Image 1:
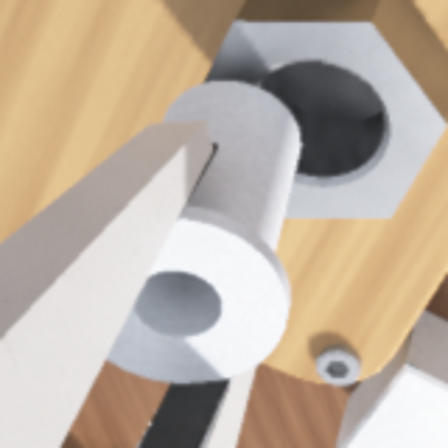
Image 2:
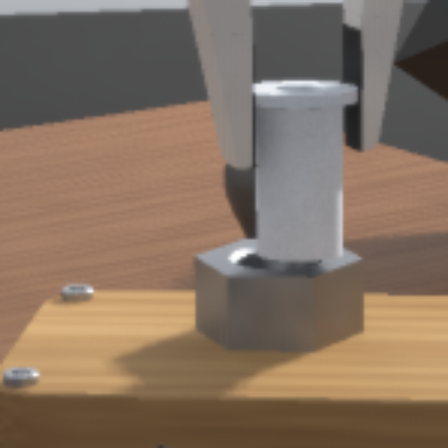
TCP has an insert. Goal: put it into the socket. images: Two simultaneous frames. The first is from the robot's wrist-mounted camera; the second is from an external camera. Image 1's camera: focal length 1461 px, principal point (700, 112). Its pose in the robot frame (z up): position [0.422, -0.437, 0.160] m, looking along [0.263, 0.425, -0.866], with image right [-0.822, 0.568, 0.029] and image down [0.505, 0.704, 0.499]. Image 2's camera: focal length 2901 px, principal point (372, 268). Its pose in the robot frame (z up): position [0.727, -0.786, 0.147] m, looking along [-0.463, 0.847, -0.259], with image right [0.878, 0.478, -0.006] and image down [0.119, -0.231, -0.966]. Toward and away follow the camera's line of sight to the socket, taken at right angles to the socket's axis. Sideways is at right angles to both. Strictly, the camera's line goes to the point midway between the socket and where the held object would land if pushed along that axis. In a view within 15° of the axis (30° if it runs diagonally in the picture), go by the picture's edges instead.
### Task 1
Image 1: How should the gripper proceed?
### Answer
Swing the insert's rear end 4° left, pivoting on its tip. Move the insert 7.1 mm right and 3.8 mm towards the camera. Then slide it straight in.

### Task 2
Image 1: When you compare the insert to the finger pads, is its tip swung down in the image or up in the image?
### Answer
Up
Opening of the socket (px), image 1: (315, 124)
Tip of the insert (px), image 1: (231, 138)
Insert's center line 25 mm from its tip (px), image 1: (181, 292)
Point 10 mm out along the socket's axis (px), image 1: (295, 175)
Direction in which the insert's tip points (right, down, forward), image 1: [-0.09, -0.53, 0.84]
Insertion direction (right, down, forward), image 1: [-0.03, -0.50, 0.87]
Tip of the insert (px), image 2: (299, 253)
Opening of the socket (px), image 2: (278, 257)
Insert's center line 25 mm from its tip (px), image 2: (299, 98)
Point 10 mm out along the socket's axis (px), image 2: (277, 197)
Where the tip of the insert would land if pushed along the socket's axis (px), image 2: (300, 268)
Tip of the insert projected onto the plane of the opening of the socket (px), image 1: (237, 125)
